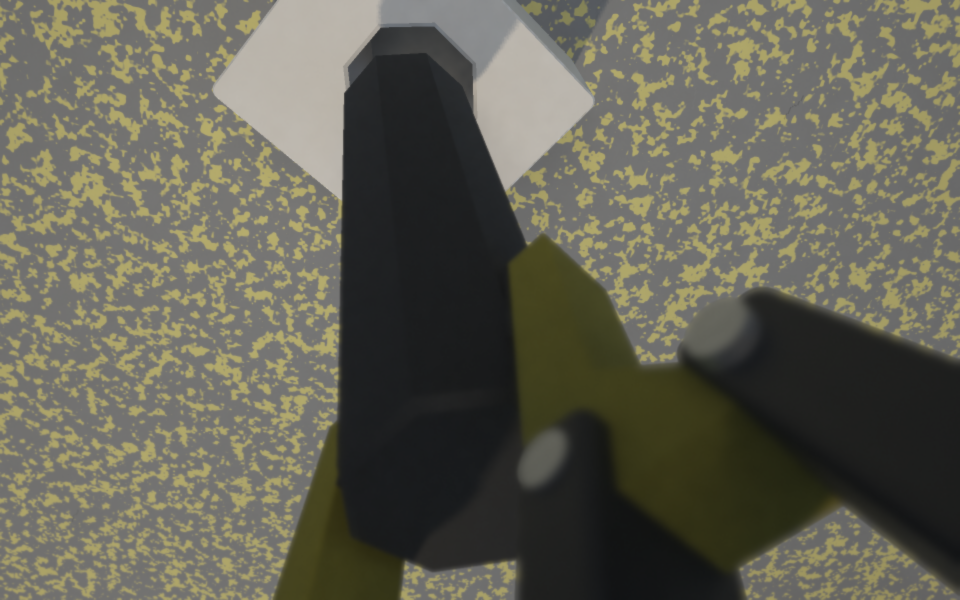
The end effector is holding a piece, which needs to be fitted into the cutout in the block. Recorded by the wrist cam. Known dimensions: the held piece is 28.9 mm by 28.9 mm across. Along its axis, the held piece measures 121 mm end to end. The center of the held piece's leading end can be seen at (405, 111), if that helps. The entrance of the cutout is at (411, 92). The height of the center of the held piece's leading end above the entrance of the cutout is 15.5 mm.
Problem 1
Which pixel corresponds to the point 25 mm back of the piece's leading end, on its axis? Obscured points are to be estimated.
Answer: (412, 150)
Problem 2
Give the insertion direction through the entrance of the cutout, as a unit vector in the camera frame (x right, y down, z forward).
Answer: [0.00, -0.49, 0.87]
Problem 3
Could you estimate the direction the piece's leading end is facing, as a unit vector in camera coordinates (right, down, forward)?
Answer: [-0.15, -0.57, 0.81]
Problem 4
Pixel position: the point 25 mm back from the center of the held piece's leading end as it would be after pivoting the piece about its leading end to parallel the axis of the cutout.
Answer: (394, 140)
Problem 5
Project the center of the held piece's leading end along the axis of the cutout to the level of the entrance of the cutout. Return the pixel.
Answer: (410, 96)
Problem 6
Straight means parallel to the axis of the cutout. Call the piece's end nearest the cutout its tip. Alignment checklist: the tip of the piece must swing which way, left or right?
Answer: right
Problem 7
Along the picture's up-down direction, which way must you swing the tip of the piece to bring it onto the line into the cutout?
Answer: Downward
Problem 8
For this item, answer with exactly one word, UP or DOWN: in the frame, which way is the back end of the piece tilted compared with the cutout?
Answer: DOWN
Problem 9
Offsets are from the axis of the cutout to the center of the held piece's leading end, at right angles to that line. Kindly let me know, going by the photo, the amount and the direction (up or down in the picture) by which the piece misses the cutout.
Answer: Down, 1.1 mm
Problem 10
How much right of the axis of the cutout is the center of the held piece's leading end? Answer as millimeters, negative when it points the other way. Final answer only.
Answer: -0.3
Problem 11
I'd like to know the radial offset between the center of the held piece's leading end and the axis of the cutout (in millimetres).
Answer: 1.1
